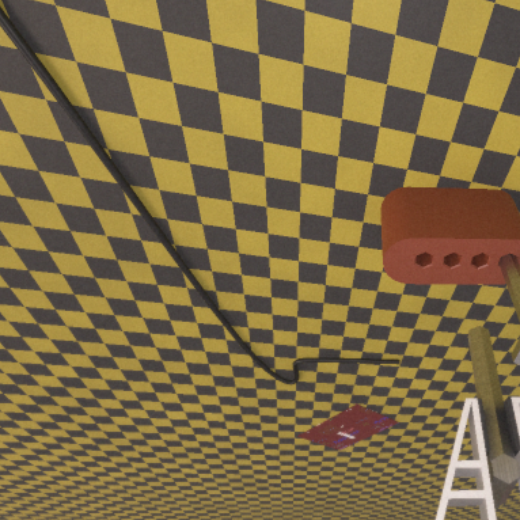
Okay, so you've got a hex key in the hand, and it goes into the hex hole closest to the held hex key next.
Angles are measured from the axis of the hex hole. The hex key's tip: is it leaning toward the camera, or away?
away
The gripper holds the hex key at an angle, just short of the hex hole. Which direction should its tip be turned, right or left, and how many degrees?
Left, 3 degrees
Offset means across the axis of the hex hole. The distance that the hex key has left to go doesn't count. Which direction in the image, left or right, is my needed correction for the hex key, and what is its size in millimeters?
Left, 2.9 mm
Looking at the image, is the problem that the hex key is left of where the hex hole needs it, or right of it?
It's right of it.
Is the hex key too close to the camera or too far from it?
Too close
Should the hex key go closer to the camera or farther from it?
Farther
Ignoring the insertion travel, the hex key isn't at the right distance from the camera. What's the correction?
Move it farther from the camera.
